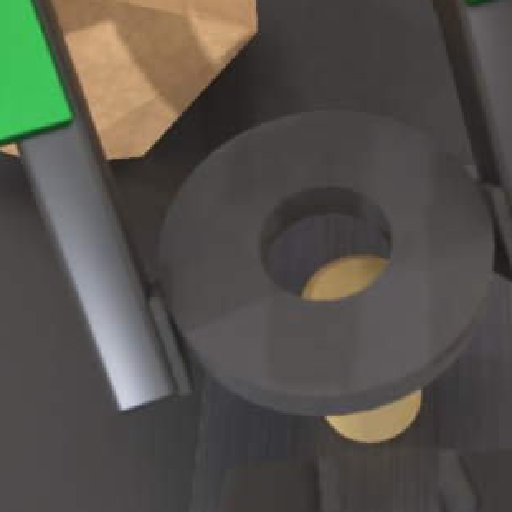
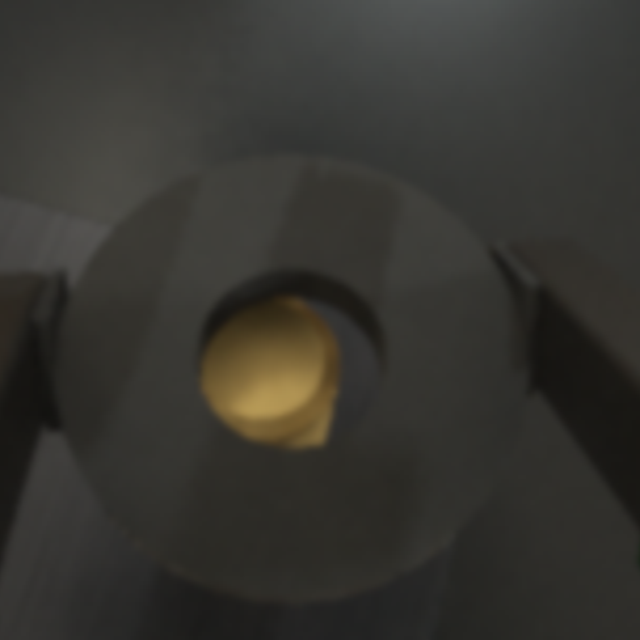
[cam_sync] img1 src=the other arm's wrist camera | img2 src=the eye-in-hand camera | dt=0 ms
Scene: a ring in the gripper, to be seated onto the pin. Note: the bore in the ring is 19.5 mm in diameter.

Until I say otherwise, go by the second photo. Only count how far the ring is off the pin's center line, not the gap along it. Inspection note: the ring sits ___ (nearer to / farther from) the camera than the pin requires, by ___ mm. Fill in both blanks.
Nearer to, 4.2 mm
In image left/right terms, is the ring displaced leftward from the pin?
No
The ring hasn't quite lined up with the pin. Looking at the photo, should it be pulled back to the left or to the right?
It should be pulled back to the left.
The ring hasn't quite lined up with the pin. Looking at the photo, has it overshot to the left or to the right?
It has overshot to the right.
